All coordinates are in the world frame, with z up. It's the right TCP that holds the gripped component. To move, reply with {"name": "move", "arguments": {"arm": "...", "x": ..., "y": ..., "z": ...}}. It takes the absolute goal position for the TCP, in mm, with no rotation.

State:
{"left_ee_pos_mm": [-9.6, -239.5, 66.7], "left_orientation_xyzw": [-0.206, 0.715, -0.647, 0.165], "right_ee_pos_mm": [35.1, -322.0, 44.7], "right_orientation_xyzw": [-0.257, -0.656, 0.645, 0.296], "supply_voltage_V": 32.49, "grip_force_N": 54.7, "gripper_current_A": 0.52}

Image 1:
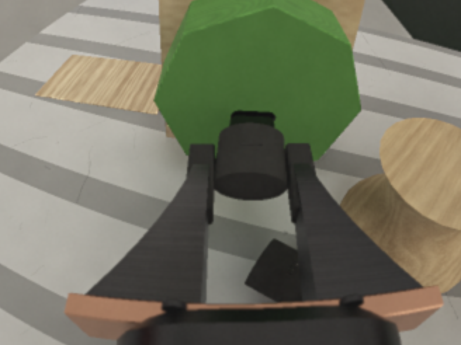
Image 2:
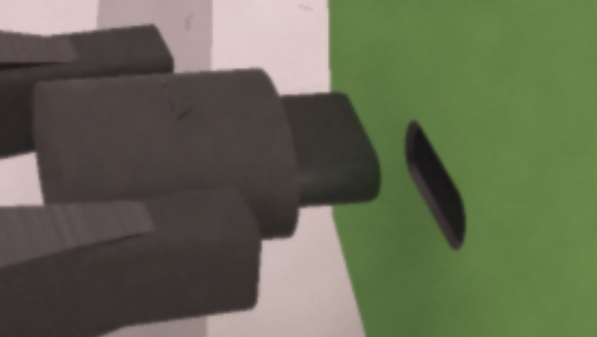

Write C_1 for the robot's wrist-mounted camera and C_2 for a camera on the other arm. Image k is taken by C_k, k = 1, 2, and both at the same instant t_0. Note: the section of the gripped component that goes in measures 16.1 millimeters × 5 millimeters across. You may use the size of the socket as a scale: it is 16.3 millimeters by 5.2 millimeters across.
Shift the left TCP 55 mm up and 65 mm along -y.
{"name": "move", "arguments": {"arm": "left", "x": -9.6, "y": -304.5, "z": 121.7}}
